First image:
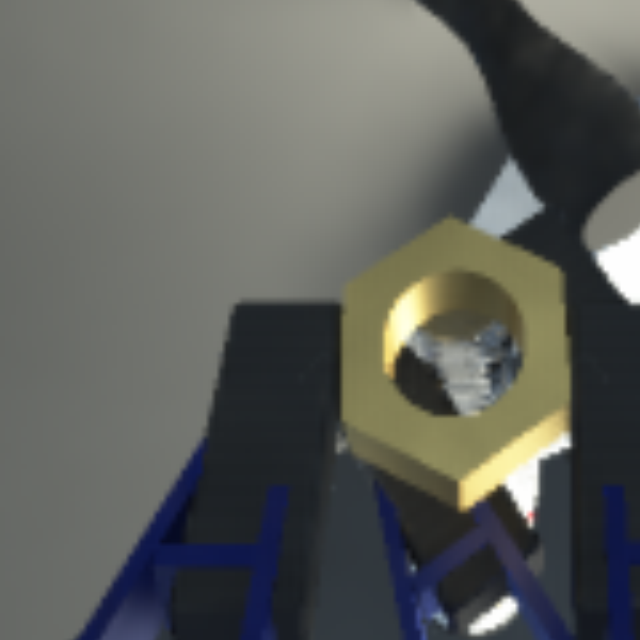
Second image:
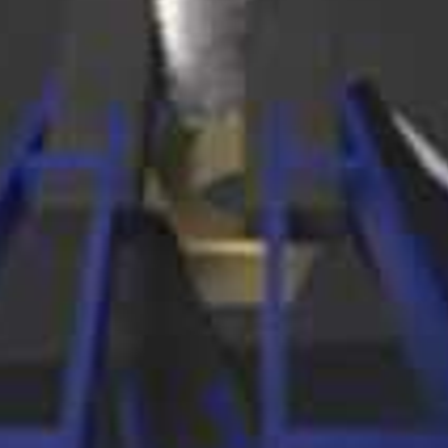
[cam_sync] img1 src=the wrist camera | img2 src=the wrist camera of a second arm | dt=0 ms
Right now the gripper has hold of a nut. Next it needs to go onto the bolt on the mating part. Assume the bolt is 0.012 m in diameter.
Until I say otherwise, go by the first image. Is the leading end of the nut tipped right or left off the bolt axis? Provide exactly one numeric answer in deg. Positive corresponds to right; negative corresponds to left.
0

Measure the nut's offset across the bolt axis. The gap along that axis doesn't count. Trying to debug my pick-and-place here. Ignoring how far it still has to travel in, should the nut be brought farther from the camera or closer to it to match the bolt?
Farther

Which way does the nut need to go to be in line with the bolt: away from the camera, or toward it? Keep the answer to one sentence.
It needs to go away from the camera.

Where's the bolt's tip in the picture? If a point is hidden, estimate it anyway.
(453, 281)

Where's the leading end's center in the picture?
(457, 377)

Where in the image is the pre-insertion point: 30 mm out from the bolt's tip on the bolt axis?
(444, 148)

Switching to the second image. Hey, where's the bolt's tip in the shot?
(204, 84)

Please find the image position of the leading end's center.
(242, 163)

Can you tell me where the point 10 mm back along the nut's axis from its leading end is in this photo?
(240, 218)

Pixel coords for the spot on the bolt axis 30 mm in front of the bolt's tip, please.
(203, 240)

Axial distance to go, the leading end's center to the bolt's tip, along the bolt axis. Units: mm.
2.3 mm

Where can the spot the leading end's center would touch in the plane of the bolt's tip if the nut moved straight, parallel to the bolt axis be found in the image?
(242, 149)

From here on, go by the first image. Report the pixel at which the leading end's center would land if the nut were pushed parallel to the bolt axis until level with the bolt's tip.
(458, 385)
